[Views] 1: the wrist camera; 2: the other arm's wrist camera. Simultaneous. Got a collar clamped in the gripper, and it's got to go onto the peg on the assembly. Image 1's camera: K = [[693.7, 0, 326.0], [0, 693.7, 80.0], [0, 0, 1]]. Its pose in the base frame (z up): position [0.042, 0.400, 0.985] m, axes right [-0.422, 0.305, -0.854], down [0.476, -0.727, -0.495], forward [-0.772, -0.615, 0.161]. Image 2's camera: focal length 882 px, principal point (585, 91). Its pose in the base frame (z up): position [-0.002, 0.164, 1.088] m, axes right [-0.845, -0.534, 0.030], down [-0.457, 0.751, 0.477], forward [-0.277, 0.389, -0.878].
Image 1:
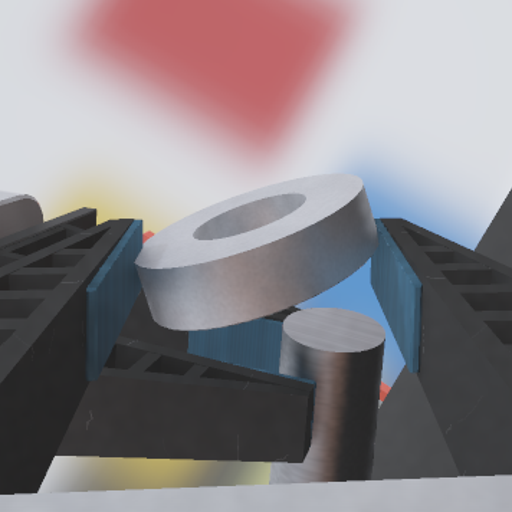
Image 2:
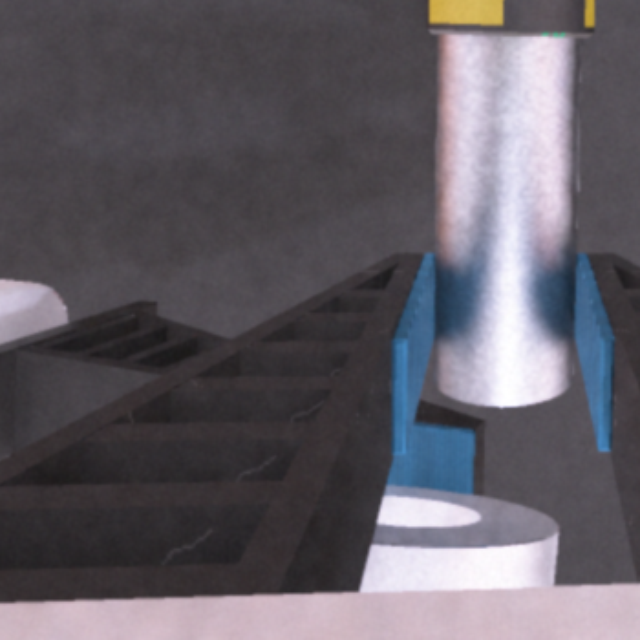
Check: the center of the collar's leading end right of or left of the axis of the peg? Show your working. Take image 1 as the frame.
Leading end at (267, 270), peg at (334, 328)
Gap along the axis ≈ 16.0 mm
Pushed straight on, it lands at (261, 345)
Its miss has a component of 71.3 px left
Scale that way ≈ 4.63 px/mm
Offset = 71.3 / 4.63 = 15.4 mm
=> left

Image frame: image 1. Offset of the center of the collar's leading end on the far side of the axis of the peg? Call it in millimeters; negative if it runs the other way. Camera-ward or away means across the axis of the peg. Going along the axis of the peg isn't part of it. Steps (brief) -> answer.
Image 1: leading end at (267, 270), peg at (334, 328)
Image 2: leading end at (402, 510), peg at (504, 376)
Let g be the gap along the axis, d the offset away from image 1's camera, and s the offset to the right in image 1
s ≈ -15.4 mm
In image 1 it looks 9.8 mm out along the axis: 0.92 g + 0.4 d + 0.02 s = 9.8
In image 2 it looks -15.1 mm across the axis (right is positive): 0.97 d + 0.25 s = -15.1
Solving: g = 16.0 mm, d = -11.6 mm
=> -11.6

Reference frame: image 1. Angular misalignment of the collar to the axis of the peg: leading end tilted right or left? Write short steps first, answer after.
Leading end at (267, 270)
10 mm back along its center line: (252, 224)
If it were straight, that would be at (271, 222)
The difference has a component of 18.2 px left
At about 4.89 px/mm, that's 18.2 / 4.89 = 3.7 mm
Its back end leans asin(3.7 / 10) = 22° that way, so its leading end points right
=> right
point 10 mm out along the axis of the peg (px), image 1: (338, 284)
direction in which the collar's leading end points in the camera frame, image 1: [0.29, 0.95, 0.08]
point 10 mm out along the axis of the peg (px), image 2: (503, 434)
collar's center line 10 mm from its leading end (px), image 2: (391, 583)
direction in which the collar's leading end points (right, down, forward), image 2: [0.10, -0.95, 0.29]
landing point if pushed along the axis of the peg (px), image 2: (403, 408)
